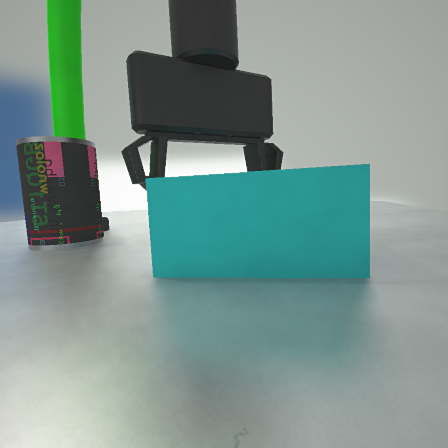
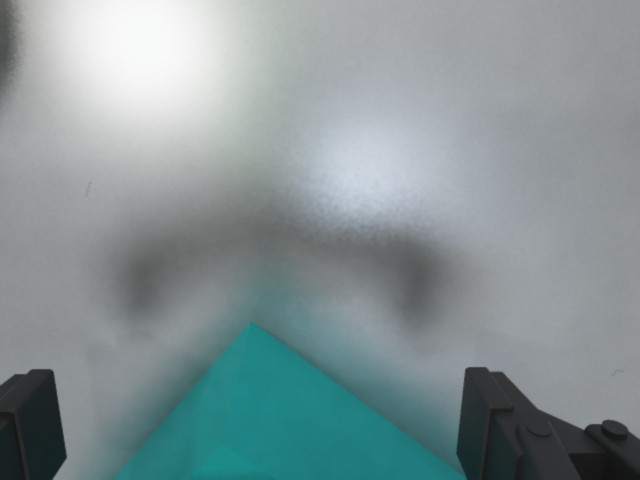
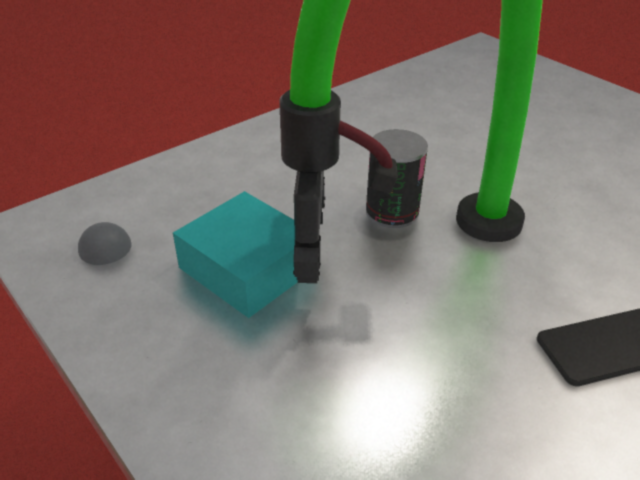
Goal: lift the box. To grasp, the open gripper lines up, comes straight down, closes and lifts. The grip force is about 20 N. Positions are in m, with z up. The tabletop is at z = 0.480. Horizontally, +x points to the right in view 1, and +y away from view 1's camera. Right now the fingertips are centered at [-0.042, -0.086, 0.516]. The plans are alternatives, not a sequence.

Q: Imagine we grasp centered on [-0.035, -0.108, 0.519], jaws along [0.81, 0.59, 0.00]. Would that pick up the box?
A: No

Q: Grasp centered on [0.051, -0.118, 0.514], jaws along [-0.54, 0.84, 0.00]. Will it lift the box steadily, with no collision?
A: No.
